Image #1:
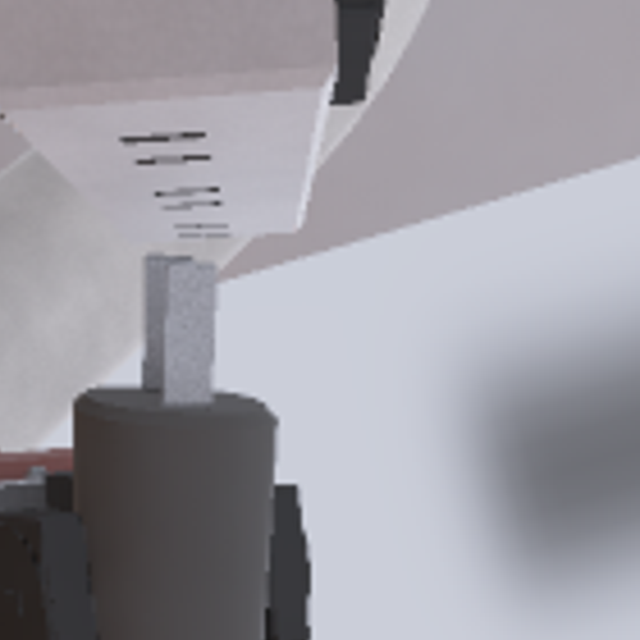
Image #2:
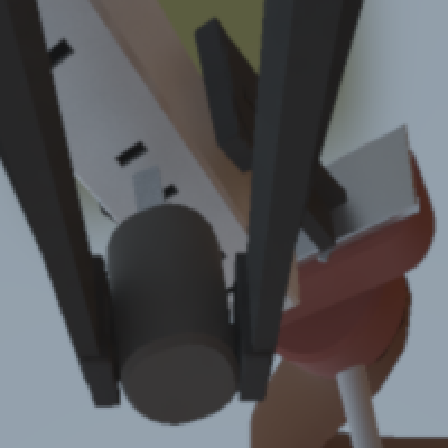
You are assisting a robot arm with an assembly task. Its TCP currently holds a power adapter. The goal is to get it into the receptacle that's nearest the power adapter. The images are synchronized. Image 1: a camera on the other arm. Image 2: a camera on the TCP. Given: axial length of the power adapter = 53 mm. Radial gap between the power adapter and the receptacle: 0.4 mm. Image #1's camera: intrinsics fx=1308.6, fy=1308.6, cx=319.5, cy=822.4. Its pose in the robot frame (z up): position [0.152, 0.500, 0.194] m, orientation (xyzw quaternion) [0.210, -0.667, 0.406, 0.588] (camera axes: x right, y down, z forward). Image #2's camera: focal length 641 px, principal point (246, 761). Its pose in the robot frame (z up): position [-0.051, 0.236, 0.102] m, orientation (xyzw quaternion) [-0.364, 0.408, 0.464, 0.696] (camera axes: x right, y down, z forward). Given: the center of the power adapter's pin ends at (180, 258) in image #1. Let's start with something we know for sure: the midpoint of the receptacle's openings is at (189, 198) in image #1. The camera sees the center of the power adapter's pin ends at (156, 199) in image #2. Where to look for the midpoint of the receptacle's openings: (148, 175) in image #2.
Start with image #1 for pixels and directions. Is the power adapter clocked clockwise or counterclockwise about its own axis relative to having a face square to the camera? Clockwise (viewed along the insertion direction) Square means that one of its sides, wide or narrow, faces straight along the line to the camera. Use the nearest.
Clockwise

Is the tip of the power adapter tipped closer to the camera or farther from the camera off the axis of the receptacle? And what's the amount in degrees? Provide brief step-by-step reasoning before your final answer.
If it were straight, the power adapter would be seen about 85° from end-on
It's seen about 93° from end-on
Its tail end leans 93 - 85 = 8° farther from the camera, so its tip points closer to the camera
Final answer: Closer, 8 deg

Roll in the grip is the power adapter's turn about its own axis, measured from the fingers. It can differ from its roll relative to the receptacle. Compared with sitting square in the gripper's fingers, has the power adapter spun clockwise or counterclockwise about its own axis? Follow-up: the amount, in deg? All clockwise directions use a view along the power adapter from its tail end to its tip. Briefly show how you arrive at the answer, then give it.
Across its tip, its midline runs from (155, 257) to (204, 260)
Square in the fingers, that would run from (158, 257) to (201, 259)
So it's rolled about 17° counterclockwise
Final answer: Counterclockwise, 17 deg

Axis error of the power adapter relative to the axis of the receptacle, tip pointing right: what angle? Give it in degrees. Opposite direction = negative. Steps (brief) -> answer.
Tip at (180, 258)
30 mm back along its center line: (172, 497)
If it were straight, that would be at (204, 501)
The difference has a component of 31.1 px left
At about 7.43 px/mm, that's 31.1 / 7.43 = 4.2 mm
Its tail end leans asin(4.2 / 30) = 8° that way, so its tip points right
Final answer: +8

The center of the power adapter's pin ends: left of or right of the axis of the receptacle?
Left

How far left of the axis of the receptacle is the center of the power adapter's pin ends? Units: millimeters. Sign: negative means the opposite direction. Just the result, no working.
+1.8

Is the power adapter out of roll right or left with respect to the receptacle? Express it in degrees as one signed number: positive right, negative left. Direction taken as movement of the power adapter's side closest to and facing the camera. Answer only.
+15

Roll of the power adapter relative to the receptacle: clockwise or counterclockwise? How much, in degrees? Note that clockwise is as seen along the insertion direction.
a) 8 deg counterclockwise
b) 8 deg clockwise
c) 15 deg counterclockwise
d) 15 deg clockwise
d
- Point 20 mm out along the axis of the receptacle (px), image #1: (205, 368)
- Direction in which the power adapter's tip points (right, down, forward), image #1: [0.08, -0.90, -0.43]
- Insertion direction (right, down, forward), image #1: [-0.07, -0.94, -0.32]
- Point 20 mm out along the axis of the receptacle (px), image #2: (153, 256)
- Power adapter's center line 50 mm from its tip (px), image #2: (180, 374)
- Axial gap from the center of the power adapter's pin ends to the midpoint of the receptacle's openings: 6.8 mm
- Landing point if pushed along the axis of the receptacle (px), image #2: (154, 171)
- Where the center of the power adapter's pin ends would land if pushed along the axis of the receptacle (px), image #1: (174, 199)

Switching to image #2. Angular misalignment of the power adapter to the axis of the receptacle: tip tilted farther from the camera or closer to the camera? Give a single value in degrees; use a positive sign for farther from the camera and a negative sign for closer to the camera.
+11
